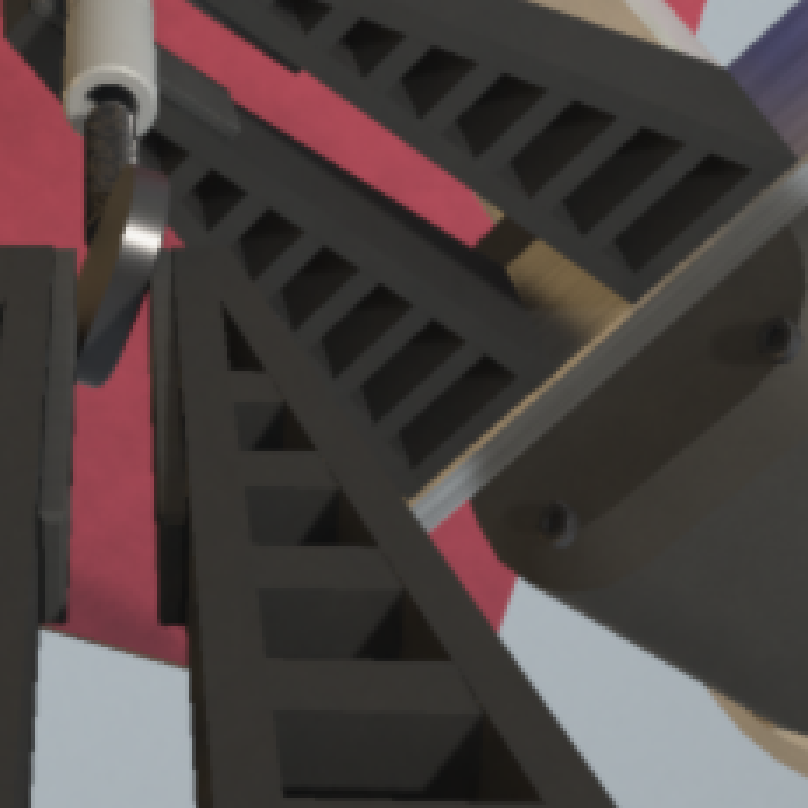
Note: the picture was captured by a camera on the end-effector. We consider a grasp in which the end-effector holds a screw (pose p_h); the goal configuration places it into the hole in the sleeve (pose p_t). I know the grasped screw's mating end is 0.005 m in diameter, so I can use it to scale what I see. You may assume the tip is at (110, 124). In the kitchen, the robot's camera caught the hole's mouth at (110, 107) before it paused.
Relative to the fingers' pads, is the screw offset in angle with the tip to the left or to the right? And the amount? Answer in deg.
1° left

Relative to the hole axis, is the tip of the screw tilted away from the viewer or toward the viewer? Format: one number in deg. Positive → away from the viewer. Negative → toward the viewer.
8

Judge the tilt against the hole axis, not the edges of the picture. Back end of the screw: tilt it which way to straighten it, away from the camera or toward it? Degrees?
Away from the camera, 8°

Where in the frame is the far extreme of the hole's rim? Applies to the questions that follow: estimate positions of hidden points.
(110, 132)

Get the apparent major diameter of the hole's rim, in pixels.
58

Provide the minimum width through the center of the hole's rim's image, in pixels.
49

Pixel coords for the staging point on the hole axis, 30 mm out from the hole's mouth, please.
(109, 319)

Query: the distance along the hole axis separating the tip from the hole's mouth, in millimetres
3

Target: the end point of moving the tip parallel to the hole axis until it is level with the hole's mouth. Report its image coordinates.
(110, 107)

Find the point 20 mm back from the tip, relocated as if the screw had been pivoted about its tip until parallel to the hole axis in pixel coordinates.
(109, 261)

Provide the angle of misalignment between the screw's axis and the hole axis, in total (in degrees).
8
